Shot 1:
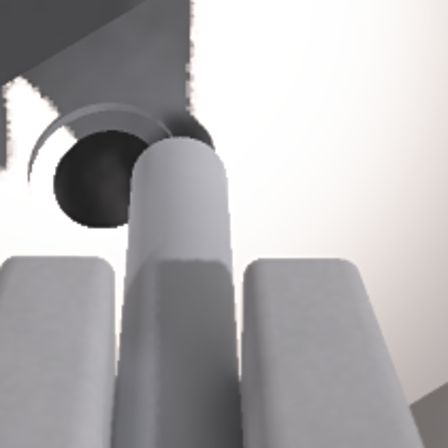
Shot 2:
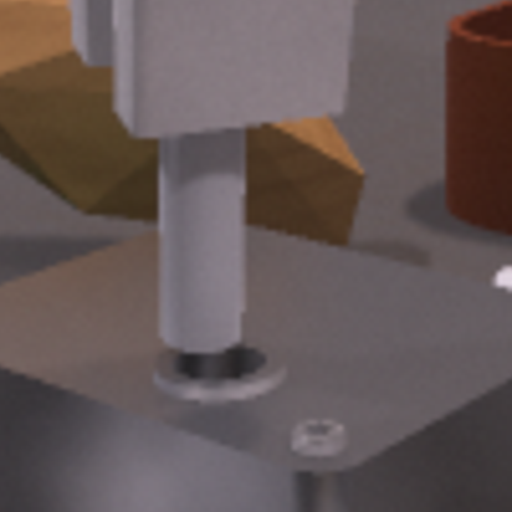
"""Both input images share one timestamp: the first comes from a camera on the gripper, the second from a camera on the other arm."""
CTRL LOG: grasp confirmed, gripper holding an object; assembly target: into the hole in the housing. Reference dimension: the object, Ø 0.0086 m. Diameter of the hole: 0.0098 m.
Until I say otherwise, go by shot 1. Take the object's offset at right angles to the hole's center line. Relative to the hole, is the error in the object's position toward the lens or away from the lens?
Away from the lens

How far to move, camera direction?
2.0 mm toward the camera.

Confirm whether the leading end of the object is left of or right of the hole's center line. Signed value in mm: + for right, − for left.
6.0

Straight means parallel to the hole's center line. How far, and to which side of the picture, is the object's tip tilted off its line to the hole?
10.7° to the right

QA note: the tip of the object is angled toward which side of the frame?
Right

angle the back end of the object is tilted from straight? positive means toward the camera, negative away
+4.2°
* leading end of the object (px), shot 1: [179, 181]
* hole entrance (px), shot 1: [107, 180]
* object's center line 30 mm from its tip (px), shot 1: [178, 392]
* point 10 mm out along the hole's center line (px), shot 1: [125, 239]
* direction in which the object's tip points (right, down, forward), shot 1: [0.01, -0.27, 0.96]
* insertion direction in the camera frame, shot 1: [-0.18, -0.27, 0.94]
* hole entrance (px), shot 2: [218, 361]
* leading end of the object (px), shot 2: [201, 332]
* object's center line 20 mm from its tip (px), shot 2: [202, 163]
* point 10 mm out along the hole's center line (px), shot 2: [215, 270]
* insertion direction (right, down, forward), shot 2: [0.02, 0.94, 0.35]
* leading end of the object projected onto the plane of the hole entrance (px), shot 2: [201, 340]
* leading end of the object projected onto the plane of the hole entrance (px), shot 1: [177, 175]

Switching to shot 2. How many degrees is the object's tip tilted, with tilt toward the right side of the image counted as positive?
-2.6°

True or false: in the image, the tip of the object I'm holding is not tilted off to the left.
False

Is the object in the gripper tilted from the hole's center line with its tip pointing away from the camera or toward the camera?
away

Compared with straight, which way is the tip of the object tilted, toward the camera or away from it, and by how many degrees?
Away from the camera, 11.2°
